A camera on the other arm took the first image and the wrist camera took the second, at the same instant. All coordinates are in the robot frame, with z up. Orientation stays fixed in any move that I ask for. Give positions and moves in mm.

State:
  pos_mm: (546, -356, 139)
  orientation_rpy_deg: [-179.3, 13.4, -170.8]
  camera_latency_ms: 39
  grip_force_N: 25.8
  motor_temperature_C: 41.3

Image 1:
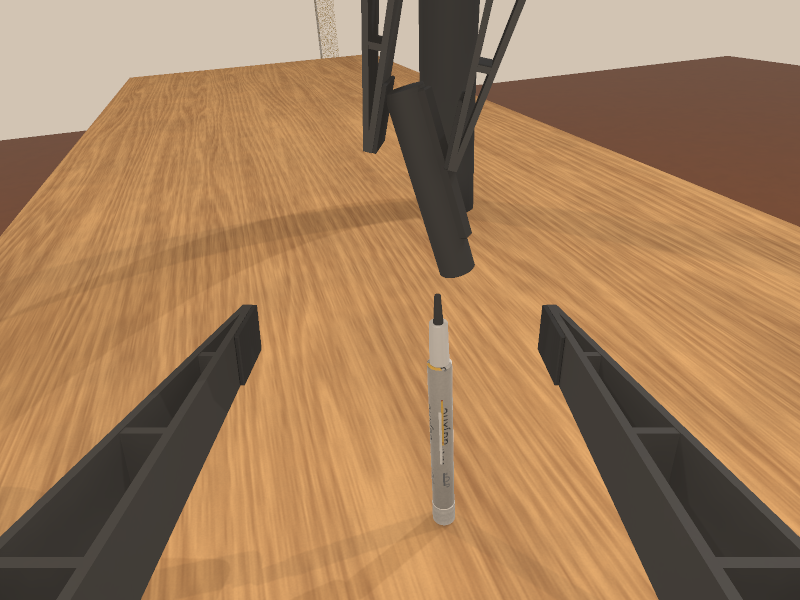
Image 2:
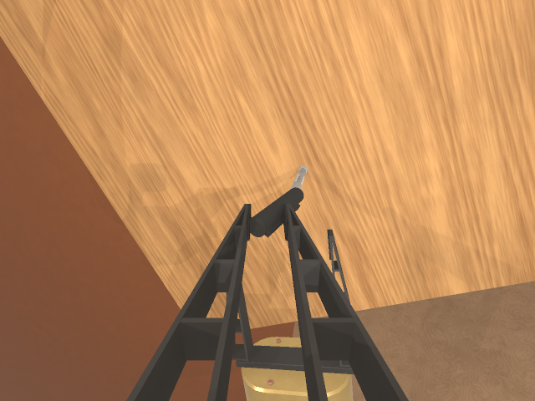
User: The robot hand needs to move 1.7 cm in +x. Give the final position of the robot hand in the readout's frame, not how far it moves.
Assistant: (563, -356, 139)

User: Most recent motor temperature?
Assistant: 41.3 C
